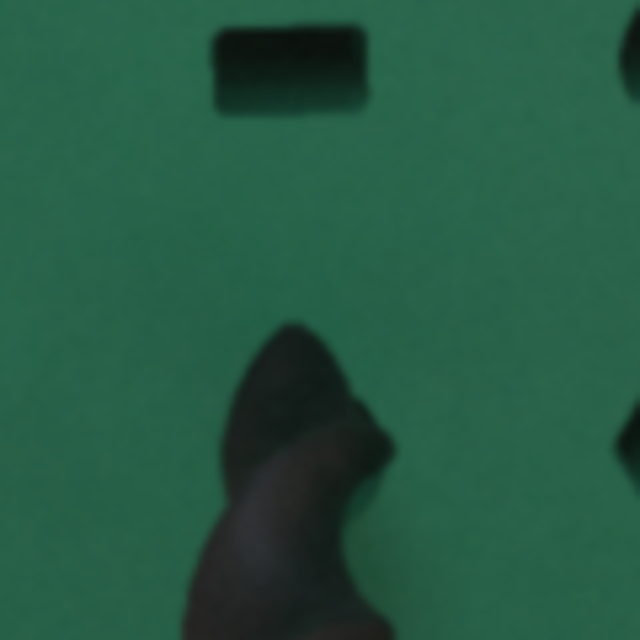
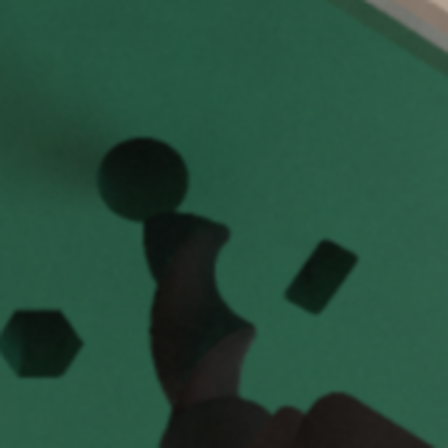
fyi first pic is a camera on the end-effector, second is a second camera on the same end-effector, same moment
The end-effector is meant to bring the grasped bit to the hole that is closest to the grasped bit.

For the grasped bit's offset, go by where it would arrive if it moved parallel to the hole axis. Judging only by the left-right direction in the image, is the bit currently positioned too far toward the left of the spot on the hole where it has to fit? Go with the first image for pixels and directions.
No

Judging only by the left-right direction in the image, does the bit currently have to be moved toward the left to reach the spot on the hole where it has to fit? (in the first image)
Yes

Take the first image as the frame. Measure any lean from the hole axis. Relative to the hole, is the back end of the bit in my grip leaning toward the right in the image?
No

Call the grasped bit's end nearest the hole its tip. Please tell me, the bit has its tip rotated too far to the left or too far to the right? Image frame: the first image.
Too far to the right.

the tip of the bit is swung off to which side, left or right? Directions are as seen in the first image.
right

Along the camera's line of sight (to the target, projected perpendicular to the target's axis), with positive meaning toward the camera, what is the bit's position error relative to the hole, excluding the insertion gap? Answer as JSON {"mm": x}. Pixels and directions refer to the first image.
{"mm": 5.7}

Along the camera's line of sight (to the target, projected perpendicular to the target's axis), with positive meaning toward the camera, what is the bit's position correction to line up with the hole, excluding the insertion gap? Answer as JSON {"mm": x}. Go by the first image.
{"mm": -5.7}

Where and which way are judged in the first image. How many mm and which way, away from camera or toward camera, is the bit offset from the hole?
5.7 mm toward the camera.
